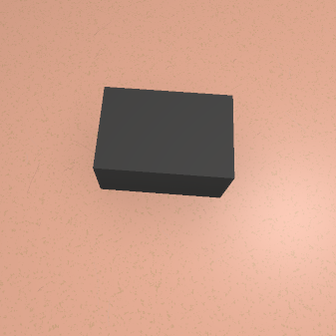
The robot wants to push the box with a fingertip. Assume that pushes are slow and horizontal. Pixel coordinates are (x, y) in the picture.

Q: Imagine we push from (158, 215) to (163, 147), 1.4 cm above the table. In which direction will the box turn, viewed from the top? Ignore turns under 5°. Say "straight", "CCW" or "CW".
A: straight
